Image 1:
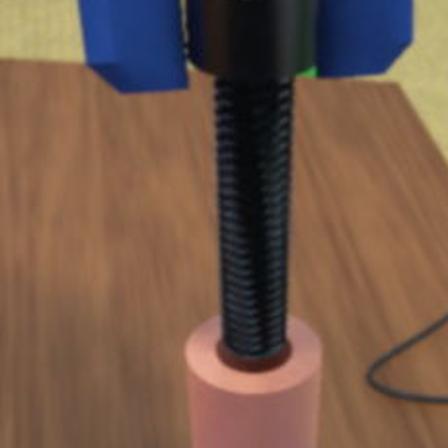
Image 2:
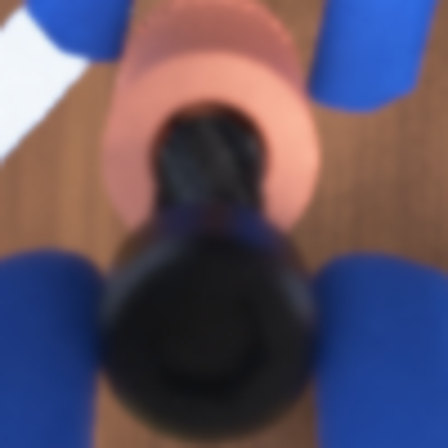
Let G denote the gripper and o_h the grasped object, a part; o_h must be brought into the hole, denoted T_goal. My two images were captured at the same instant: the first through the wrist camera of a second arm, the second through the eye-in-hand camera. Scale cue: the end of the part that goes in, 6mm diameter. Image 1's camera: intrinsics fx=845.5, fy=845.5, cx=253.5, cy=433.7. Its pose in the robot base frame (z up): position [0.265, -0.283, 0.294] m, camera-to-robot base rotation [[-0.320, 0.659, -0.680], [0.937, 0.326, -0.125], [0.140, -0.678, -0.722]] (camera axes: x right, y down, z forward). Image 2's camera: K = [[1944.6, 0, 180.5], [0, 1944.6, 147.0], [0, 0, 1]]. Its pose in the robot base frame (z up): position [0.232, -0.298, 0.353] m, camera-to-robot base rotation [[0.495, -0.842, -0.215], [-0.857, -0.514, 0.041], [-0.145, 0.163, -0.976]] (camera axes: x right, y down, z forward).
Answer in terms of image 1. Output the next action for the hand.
It's lined up and straight, so guide it straight in.

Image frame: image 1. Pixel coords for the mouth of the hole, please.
(254, 348)

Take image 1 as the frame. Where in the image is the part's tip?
(254, 341)

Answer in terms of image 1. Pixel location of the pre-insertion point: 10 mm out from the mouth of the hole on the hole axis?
(254, 252)

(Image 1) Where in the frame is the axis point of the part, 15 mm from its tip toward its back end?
(254, 187)

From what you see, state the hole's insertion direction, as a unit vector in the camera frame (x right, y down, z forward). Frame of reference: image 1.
[0.00, 0.72, 0.70]

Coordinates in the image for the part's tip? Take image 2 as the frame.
(209, 162)

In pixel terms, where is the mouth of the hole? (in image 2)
(209, 159)

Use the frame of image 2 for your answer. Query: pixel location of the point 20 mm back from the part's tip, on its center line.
(208, 268)

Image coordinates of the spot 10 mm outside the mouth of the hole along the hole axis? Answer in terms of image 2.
(209, 206)

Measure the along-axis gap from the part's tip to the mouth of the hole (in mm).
0.9

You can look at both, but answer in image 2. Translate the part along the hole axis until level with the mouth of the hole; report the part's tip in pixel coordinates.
(209, 159)

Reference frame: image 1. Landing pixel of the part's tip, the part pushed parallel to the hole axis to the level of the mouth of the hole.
(254, 348)
